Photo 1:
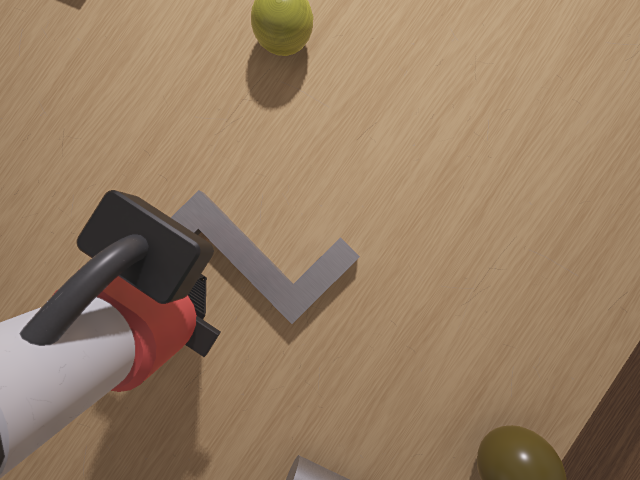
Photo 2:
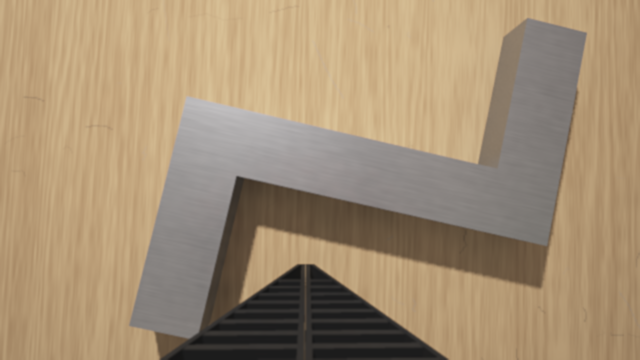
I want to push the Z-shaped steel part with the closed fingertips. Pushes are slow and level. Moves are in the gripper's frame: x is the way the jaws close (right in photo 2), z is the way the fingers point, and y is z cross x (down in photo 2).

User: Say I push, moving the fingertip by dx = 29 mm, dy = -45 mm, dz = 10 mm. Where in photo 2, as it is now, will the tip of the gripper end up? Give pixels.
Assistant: (377, 161)

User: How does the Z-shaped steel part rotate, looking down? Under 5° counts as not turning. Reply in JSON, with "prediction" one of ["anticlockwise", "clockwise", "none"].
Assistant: {"prediction": "none"}

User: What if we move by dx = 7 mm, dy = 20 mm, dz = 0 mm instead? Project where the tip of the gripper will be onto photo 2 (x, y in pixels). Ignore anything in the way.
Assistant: (321, 320)

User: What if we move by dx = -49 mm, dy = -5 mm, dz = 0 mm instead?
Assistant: (182, 262)

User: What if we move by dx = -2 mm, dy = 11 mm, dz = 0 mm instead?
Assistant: (301, 301)
